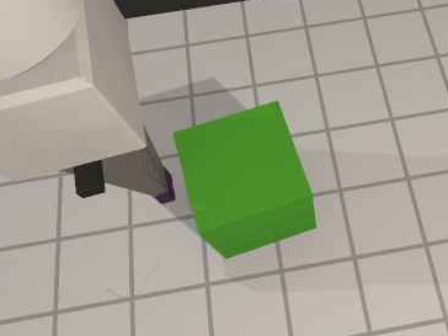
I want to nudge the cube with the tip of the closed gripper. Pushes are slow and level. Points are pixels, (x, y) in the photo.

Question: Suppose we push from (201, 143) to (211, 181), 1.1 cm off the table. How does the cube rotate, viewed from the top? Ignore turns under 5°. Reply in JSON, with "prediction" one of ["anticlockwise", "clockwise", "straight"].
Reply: {"prediction": "anticlockwise"}
